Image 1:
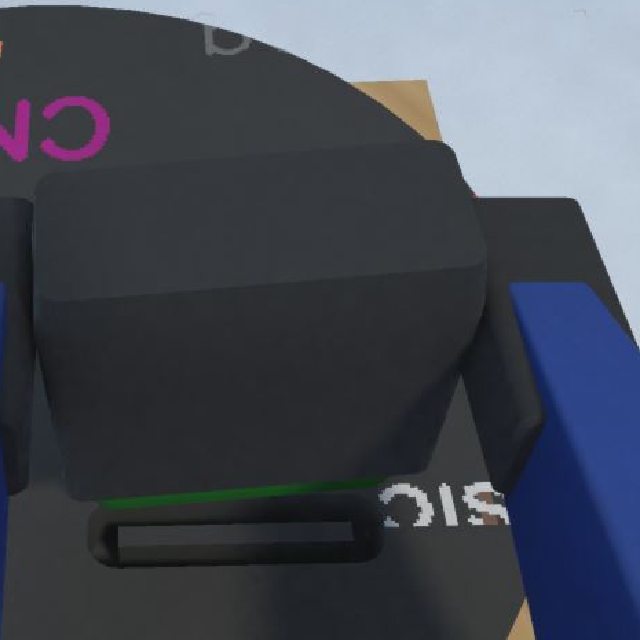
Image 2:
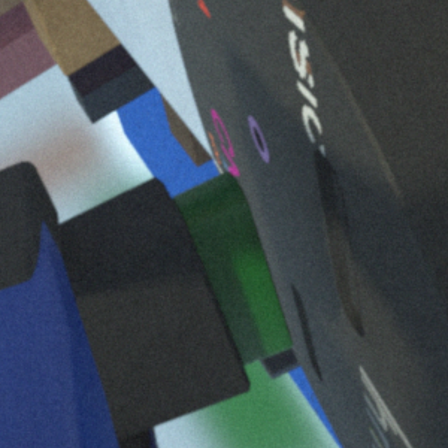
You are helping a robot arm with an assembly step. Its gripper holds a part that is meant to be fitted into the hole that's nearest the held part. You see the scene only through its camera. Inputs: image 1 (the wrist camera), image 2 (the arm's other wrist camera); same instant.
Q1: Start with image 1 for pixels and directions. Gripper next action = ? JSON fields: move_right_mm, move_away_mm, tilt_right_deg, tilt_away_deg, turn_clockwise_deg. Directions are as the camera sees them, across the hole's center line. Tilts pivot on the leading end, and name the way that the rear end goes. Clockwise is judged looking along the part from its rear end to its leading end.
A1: {"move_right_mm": 0.2, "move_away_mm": -2.7, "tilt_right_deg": 0, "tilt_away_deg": 2, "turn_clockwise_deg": 3}

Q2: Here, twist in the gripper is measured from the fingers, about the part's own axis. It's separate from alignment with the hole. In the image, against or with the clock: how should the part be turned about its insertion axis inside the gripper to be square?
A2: with the clock

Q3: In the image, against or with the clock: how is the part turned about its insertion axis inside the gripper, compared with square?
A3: against the clock
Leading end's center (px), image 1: [237, 465]
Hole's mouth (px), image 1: [235, 530]
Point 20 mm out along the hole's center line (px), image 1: [243, 430]
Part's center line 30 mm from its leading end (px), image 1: [248, 287]
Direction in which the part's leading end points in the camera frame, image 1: [0.06, 0.61, 0.79]
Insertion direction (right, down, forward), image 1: [0.05, 0.64, 0.77]
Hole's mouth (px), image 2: [340, 252]
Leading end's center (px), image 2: [263, 265]
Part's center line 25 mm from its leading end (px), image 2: [92, 338]
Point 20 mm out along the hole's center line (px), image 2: [188, 311]
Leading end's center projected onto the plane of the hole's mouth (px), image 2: [331, 238]
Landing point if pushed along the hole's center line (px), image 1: [234, 507]

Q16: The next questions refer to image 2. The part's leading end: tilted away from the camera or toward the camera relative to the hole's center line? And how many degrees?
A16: Away, 1°
